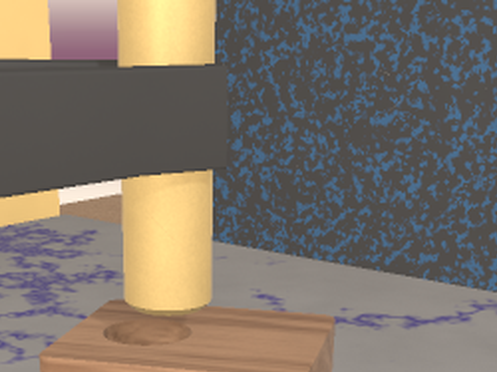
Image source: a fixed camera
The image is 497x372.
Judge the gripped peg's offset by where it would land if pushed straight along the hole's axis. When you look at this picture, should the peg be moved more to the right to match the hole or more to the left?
left
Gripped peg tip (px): [168, 305]
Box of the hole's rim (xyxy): [102, 319, 191, 345]
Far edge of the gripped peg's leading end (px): [167, 295]
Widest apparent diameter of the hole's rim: 89 px
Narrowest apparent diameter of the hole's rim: 26 px
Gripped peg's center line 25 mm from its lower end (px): [167, 212]
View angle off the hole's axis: 73°
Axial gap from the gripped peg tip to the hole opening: 6.9 mm
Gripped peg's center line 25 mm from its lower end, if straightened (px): [166, 212]
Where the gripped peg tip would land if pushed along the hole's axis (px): [168, 329]
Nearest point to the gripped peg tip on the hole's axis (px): [146, 307]
